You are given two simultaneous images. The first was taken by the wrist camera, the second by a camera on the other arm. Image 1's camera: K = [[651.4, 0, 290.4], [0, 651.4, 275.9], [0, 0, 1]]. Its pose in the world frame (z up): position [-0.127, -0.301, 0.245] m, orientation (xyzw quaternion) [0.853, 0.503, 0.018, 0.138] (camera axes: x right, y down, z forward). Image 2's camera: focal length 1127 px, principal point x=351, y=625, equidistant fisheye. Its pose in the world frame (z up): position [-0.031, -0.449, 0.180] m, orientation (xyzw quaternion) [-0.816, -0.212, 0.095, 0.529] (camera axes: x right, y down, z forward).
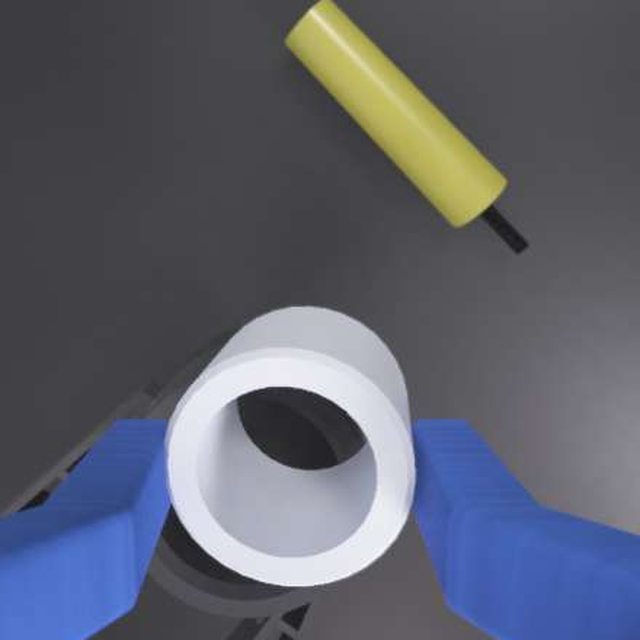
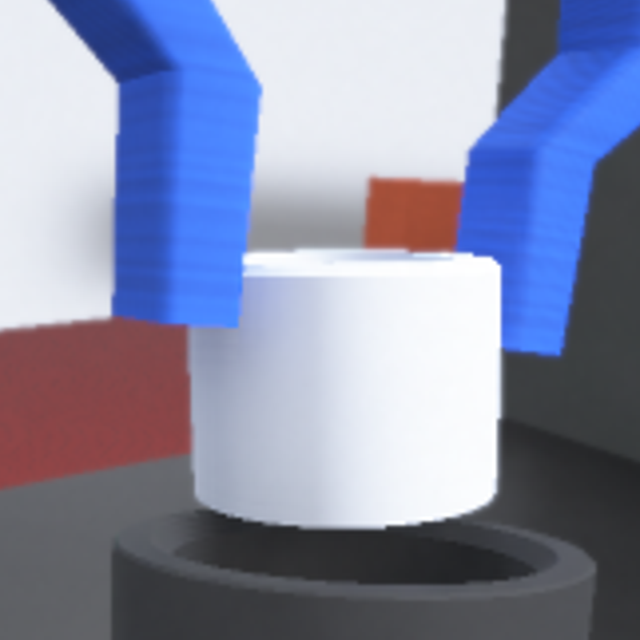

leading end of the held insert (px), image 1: x=306, y=403
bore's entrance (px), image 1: x=245, y=496
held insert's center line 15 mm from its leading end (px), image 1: x=296, y=438
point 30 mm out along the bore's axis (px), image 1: x=227, y=588
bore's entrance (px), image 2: x=354, y=541
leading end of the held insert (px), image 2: x=344, y=484
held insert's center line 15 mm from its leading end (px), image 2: x=344, y=360
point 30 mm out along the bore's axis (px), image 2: x=371, y=242
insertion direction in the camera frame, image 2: [-0.05, 0.97, 0.25]
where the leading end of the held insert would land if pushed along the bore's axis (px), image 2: x=343, y=509
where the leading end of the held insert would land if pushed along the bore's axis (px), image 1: x=306, y=399
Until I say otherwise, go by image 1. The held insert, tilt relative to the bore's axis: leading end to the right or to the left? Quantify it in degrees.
6° right
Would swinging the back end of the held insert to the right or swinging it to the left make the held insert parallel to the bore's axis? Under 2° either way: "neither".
right
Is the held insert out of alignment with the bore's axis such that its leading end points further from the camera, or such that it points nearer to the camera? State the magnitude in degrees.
5° nearer
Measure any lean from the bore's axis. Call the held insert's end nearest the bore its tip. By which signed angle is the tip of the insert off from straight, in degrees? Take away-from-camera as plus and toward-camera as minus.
-5°
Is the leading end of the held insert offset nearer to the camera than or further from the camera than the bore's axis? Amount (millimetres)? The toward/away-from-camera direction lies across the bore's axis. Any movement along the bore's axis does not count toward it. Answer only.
19.8 mm nearer
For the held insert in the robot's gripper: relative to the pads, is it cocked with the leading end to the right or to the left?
right
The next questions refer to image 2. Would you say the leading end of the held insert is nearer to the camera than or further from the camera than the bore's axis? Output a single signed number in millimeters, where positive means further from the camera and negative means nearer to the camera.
21.8
